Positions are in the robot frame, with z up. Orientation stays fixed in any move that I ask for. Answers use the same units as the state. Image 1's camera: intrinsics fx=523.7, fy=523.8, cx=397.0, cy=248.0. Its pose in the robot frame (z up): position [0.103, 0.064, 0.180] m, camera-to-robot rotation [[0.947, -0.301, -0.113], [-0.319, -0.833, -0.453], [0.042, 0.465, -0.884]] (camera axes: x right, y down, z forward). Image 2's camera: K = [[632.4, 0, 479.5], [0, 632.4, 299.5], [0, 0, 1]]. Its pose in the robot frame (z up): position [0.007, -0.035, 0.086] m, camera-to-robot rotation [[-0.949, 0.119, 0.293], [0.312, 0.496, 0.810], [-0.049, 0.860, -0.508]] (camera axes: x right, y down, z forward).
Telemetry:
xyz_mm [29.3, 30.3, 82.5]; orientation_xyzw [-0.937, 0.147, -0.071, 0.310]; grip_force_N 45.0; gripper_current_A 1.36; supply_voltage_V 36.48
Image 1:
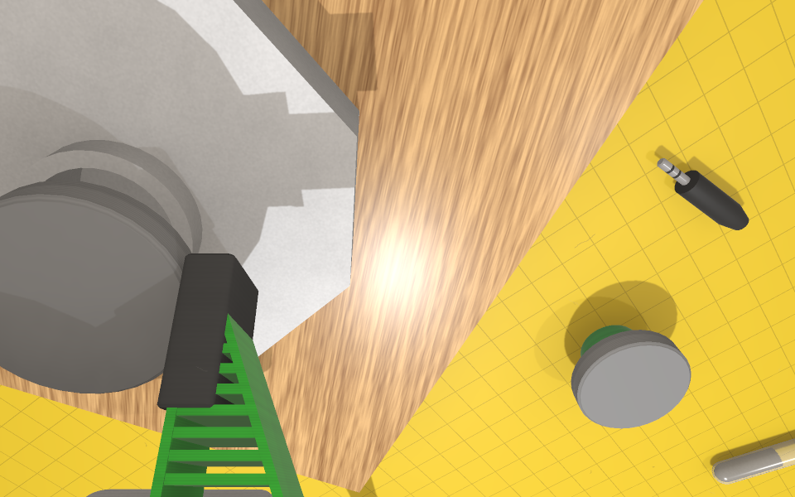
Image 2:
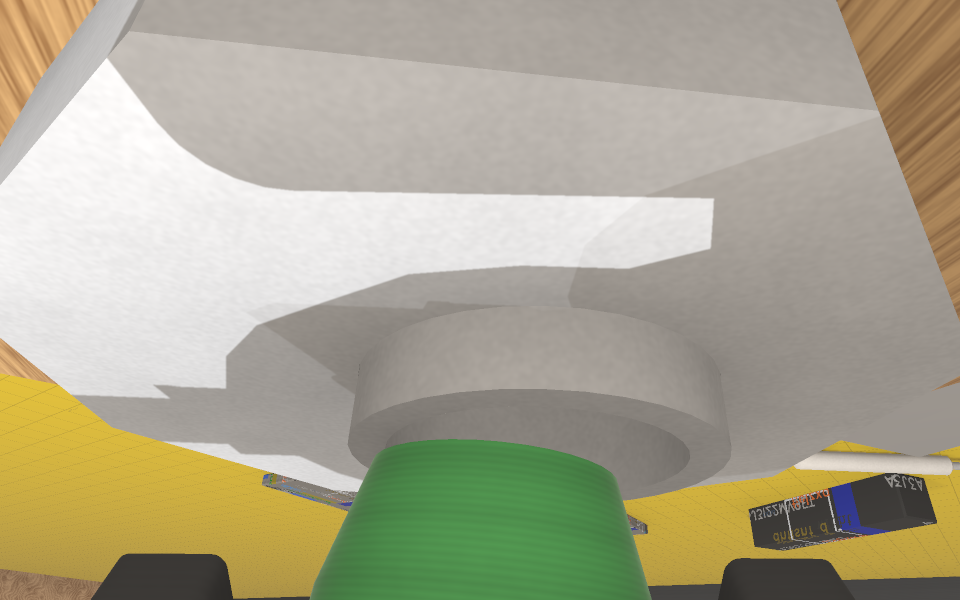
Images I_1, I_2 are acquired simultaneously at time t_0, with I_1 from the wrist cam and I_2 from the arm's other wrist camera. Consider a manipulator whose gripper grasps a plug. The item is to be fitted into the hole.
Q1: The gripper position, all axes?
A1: [29.3, 30.3, 82.5]

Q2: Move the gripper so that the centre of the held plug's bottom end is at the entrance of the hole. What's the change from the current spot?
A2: [-3.5, 3.7, -2.6]
